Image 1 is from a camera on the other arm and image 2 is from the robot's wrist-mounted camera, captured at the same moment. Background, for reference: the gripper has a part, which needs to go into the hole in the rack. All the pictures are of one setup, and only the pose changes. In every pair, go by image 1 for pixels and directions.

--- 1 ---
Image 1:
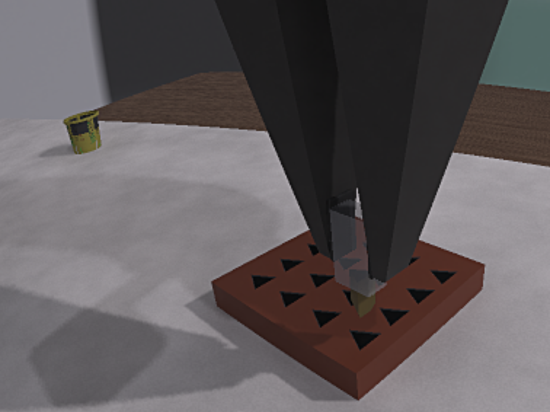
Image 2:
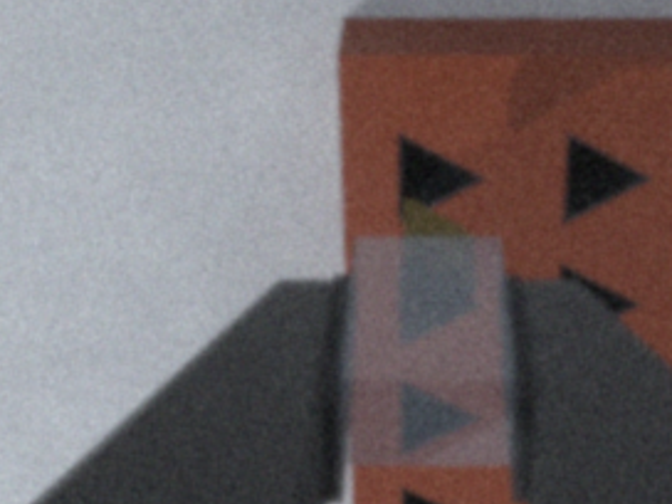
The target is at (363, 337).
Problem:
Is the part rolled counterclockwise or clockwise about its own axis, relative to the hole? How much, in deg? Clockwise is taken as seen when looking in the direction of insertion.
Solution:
0 degrees

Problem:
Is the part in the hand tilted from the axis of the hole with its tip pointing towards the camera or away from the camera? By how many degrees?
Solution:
0 degrees
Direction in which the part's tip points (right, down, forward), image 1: [0.03, 0.87, 0.49]
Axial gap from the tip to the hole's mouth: 9.9 mm

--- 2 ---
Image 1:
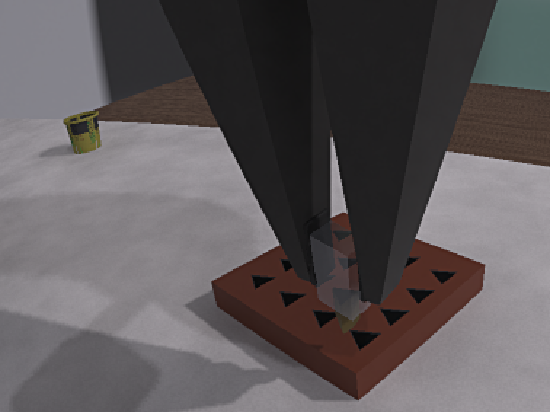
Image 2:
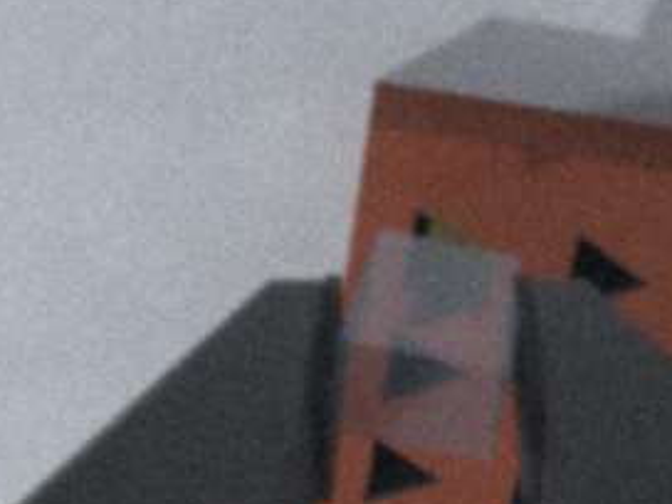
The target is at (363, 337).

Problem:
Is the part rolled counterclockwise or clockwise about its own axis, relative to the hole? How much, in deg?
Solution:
0 degrees

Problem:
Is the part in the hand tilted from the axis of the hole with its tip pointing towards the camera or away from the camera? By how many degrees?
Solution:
10 degrees away
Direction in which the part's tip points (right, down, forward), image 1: [0.02, 0.77, 0.63]
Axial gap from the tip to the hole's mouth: 8.1 mm

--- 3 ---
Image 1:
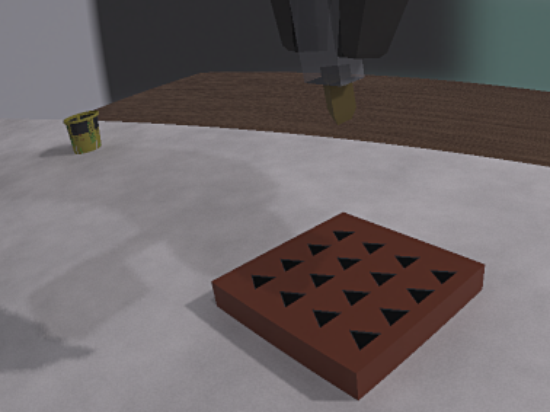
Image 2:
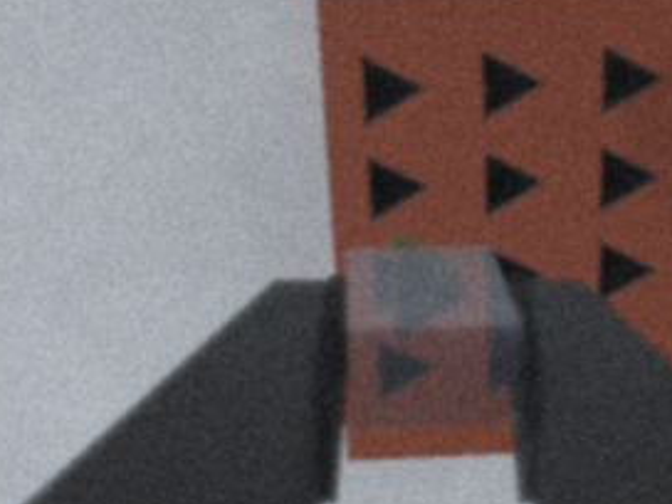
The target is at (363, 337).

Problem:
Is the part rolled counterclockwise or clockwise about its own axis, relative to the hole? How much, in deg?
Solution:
2 degrees clockwise

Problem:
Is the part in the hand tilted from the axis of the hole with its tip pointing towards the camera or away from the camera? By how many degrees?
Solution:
3 degrees away
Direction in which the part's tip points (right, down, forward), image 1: [0.13, 0.83, 0.54]
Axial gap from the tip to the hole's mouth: 67.1 mm

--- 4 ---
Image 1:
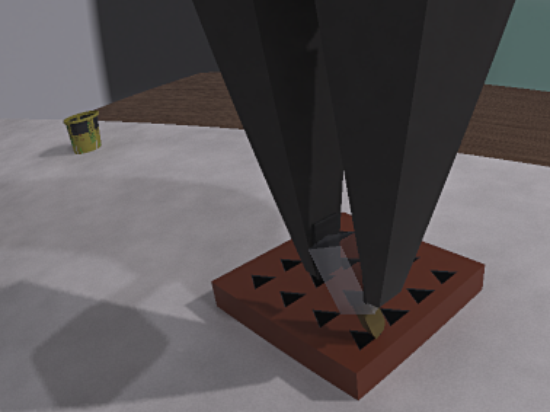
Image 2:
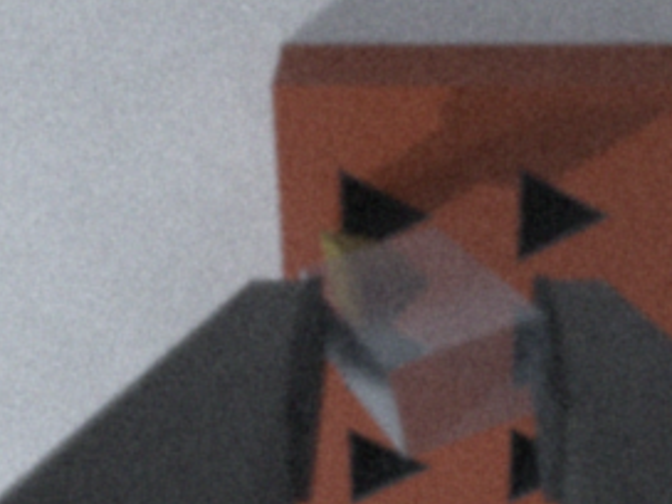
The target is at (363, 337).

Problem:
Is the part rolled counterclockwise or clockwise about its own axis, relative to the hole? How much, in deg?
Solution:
10 degrees counterclockwise

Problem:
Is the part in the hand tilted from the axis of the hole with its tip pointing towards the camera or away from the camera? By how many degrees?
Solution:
8 degrees towards
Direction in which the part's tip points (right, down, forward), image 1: [0.38, 0.86, 0.35]
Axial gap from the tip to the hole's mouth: 1.2 mm

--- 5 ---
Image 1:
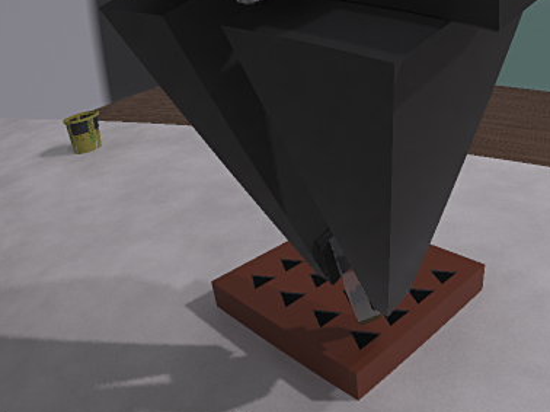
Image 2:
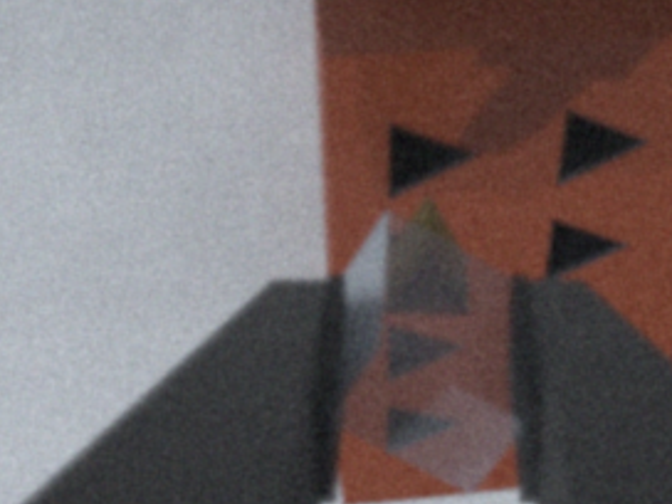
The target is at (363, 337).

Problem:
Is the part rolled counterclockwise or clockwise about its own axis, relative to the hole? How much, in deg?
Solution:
32 degrees clockwise

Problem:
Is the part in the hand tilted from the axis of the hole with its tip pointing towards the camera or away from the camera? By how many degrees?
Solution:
20 degrees away
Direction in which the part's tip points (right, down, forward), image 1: [0.14, 0.64, 0.76]
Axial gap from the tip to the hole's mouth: 5.4 mm
